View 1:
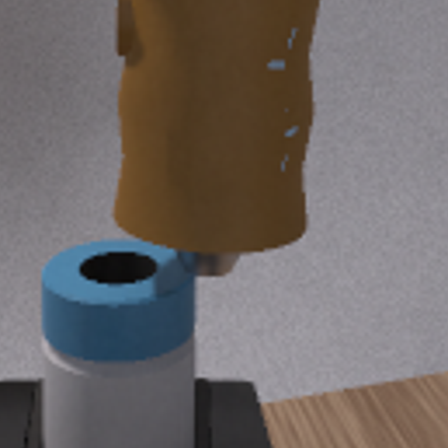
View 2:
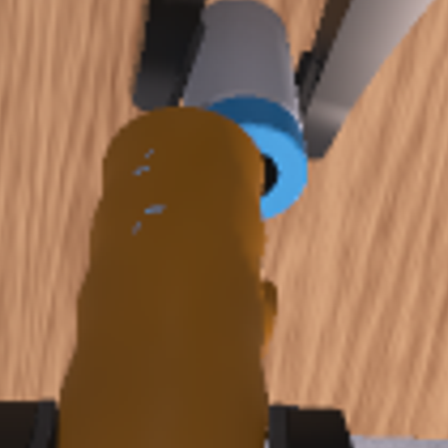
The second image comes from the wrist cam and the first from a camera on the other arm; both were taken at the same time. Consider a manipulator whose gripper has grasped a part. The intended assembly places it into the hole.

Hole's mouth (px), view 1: (118, 267)
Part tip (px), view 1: (207, 267)
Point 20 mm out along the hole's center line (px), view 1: (117, 108)
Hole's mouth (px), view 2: (246, 175)
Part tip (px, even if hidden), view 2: (185, 146)
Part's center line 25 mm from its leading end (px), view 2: (175, 266)
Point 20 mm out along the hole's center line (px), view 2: (252, 269)
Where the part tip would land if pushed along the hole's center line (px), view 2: (185, 141)
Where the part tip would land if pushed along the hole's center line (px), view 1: (207, 277)

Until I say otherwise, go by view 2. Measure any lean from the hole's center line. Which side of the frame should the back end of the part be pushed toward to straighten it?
Right

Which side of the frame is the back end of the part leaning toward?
Left

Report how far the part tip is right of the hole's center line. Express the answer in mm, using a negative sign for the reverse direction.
-9.0

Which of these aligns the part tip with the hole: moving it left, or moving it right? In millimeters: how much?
9.0 mm right

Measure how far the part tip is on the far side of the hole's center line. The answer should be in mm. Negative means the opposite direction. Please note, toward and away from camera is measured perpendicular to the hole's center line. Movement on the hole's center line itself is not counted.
-6.8

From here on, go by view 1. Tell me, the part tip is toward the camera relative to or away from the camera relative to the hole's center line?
Toward

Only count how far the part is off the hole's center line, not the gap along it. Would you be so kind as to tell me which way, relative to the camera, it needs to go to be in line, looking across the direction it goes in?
Away from the camera
